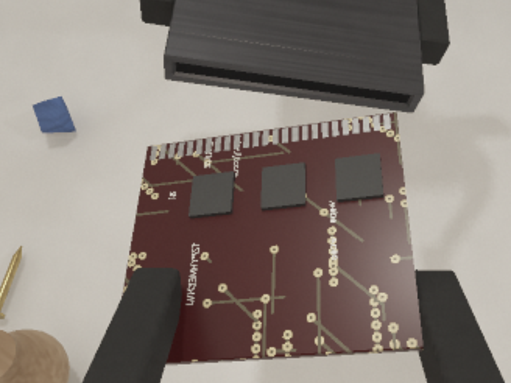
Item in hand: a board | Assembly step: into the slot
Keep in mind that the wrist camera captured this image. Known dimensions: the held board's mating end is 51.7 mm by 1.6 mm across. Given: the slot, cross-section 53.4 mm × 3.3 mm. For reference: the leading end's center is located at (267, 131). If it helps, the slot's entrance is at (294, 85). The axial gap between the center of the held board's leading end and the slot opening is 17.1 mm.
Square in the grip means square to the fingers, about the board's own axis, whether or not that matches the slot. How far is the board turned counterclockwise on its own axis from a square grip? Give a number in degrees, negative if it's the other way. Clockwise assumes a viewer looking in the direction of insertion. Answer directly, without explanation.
+13

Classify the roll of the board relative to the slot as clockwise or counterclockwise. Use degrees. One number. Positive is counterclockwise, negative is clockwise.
+22

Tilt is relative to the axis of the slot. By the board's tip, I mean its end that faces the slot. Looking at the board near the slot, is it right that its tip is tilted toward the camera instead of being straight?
No

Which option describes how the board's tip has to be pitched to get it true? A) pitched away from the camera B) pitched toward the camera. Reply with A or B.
B

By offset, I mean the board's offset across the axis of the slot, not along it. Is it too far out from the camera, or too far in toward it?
Too far in toward the camera, 5.7 mm.

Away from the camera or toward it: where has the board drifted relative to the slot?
Toward it

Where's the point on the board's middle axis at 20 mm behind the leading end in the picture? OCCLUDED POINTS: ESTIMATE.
(264, 217)

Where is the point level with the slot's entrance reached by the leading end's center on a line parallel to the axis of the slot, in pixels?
(272, 66)

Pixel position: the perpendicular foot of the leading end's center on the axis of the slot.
(291, 148)

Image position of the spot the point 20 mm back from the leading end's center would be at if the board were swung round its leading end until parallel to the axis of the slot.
(260, 219)

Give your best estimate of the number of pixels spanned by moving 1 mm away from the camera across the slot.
2.9

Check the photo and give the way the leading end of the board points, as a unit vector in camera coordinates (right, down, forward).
[0.01, -0.85, 0.52]
